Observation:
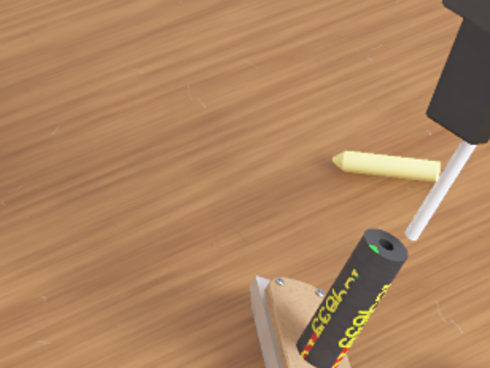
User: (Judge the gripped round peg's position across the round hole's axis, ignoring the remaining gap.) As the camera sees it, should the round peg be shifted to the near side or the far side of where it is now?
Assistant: the near side
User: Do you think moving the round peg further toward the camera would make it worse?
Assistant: No
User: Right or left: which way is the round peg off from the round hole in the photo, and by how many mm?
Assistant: Right, 6 mm
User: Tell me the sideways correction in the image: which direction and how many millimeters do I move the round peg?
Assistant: Left, 6 mm
